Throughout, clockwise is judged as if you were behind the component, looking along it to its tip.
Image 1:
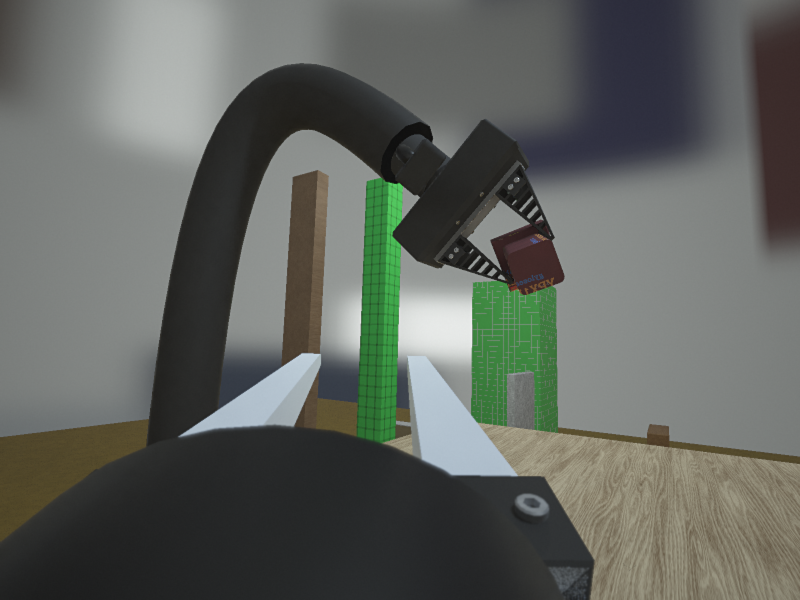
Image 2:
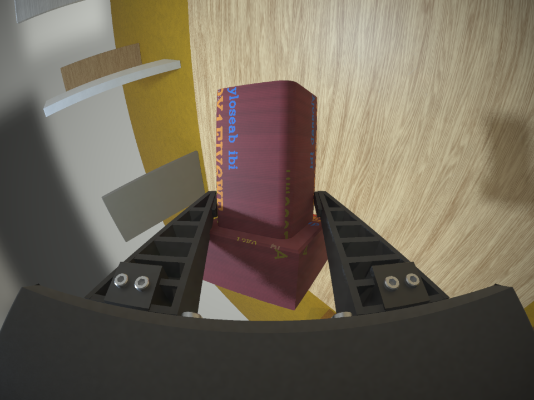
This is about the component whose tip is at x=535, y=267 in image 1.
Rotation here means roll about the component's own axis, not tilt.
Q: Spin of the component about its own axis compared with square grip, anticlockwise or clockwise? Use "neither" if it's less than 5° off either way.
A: anticlockwise

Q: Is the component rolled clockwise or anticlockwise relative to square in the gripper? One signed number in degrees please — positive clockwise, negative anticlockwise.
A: -28
